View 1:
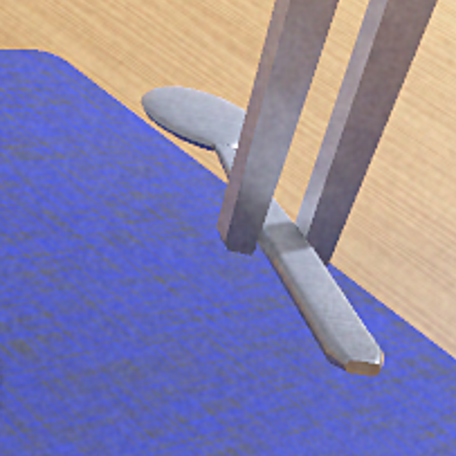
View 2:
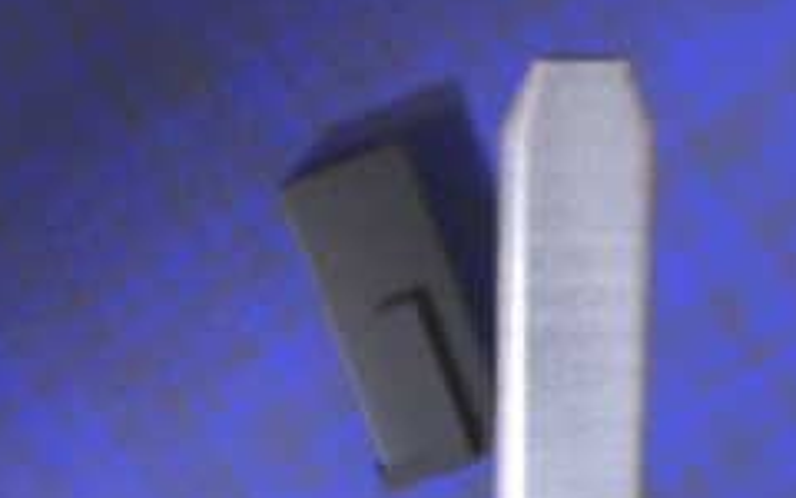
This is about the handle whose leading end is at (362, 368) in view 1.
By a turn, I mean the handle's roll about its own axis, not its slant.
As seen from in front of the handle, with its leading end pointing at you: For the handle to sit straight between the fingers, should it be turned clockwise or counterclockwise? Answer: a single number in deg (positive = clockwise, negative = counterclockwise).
3
